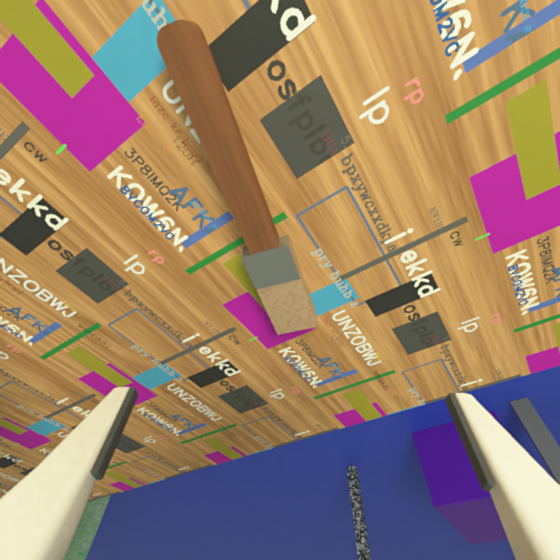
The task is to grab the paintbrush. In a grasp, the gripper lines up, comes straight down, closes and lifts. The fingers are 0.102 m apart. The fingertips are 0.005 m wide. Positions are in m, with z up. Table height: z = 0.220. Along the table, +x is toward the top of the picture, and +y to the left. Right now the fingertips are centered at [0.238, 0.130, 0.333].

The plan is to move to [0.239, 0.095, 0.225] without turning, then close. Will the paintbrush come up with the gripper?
No

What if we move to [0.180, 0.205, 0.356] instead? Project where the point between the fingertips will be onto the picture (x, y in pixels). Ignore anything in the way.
[92, 526]

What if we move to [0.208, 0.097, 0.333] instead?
[373, 440]
